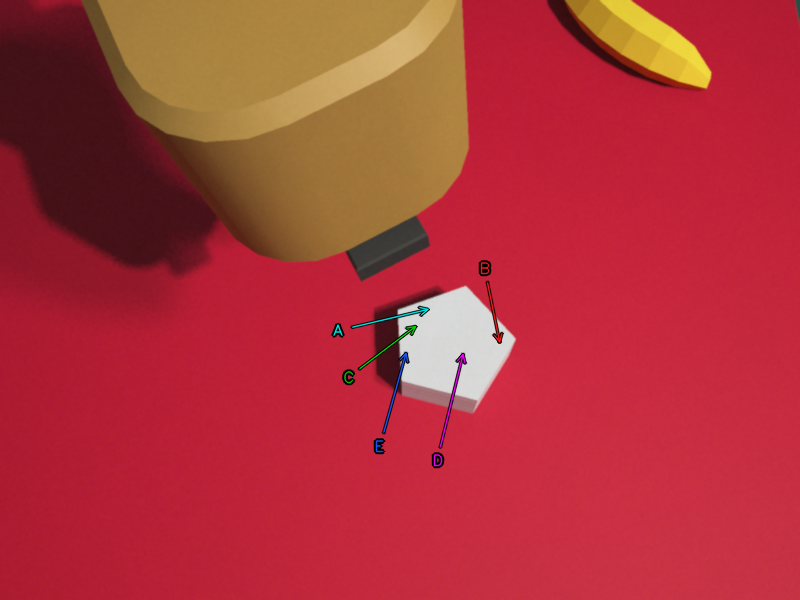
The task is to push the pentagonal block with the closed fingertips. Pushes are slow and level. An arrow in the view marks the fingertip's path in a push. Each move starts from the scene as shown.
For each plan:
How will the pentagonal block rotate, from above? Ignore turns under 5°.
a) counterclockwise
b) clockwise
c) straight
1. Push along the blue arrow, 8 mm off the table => b
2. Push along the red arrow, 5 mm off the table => b
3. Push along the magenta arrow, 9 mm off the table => a
